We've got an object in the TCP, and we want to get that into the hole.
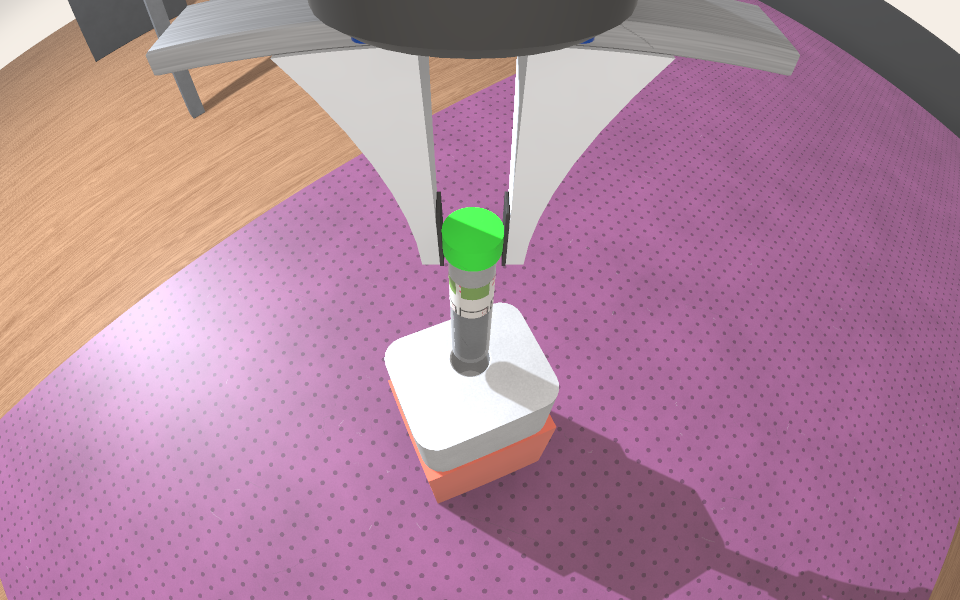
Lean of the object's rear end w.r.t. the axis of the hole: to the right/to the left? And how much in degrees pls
0 deg

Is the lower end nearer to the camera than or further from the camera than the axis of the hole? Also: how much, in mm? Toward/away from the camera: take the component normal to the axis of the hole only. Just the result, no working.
nearer, 0.8 mm

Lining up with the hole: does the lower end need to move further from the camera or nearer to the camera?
further

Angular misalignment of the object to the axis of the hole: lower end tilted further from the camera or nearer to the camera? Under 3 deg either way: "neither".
neither
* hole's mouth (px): [470, 358]
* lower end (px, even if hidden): [470, 347]
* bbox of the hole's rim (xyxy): [451, 340, 489, 375]
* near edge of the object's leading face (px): [470, 362]
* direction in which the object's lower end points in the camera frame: [-0.01, 0.55, 0.83]
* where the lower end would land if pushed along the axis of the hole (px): [470, 359]
